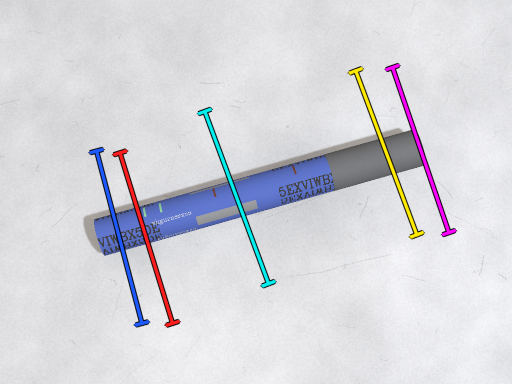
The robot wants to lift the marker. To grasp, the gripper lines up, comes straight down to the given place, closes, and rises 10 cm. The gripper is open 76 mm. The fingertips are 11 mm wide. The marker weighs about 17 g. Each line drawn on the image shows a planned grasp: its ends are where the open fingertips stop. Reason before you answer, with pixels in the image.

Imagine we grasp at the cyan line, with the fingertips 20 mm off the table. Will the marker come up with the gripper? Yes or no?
Open fingertips: (204, 111) and (268, 283)
Way in: clear.
Between the pads: nothing. They close 4 mm short of it.
Answer: No
